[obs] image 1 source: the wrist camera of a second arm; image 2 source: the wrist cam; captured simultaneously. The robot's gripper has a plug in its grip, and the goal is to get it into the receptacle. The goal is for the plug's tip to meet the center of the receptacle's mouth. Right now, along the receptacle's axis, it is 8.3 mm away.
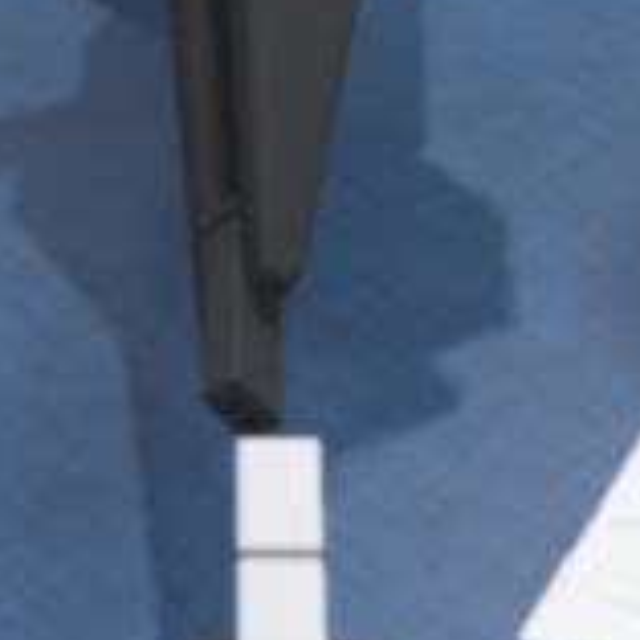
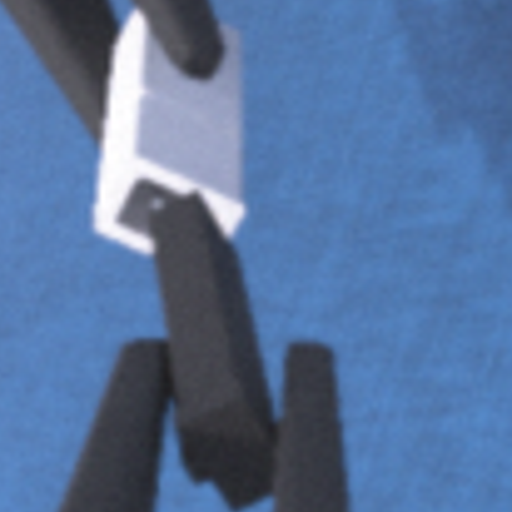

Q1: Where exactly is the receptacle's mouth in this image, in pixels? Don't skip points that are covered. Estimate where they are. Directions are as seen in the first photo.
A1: [278, 474]
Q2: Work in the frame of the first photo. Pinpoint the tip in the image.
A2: [242, 413]
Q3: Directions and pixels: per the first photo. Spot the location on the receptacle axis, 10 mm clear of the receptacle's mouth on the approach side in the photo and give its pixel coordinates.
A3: [277, 396]
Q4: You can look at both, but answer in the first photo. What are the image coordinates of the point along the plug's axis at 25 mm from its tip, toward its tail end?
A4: [245, 260]
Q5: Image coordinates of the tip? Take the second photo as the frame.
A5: [192, 234]
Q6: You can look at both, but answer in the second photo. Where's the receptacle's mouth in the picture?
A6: [169, 218]
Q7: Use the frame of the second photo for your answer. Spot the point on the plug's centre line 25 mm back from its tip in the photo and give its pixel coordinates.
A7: [230, 420]
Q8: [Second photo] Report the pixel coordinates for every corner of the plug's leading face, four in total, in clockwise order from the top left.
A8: [143, 211], [197, 184], [240, 256], [188, 281]
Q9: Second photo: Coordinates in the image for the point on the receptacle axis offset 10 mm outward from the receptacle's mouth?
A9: [166, 275]
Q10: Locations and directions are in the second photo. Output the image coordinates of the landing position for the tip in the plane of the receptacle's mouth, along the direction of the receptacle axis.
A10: [194, 187]
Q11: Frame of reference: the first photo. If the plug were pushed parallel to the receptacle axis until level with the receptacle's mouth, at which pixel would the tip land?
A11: [242, 479]
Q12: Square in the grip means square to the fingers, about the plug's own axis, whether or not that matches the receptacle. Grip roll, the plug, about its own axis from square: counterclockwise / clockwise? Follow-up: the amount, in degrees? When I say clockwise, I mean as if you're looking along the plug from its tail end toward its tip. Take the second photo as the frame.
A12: counterclockwise, 25°
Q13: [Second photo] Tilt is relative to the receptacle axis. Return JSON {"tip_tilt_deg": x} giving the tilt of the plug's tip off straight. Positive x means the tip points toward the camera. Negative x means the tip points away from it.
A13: {"tip_tilt_deg": 4}
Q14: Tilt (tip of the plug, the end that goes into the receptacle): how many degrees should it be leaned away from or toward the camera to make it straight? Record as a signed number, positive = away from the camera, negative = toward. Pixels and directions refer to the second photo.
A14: 4°
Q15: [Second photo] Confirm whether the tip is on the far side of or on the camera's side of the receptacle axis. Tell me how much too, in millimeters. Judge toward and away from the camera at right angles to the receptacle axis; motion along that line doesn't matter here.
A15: camera's side, 3.1 mm
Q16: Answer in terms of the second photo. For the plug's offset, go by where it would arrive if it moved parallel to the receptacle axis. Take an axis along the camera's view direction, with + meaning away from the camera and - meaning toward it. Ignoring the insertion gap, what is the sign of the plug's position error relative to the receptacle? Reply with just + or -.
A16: -
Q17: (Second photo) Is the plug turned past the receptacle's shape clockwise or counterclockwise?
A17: clockwise
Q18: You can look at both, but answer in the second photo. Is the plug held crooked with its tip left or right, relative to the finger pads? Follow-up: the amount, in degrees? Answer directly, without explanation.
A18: left, 11°
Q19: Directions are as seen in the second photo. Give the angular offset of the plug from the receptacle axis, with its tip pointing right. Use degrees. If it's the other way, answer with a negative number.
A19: -7
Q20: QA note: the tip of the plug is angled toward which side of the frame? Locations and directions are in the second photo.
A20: Left
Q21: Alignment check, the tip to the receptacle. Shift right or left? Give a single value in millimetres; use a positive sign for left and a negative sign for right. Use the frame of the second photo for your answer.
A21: 2.1
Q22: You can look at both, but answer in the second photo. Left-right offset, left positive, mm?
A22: -2.1 mm
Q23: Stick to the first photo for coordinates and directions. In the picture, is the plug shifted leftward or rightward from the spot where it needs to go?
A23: It's shifted leftward.
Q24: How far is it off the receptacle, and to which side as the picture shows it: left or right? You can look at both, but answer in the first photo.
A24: 3.6 mm to the left
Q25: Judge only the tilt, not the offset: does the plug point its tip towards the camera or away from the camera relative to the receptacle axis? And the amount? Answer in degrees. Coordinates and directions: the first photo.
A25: towards, 8°
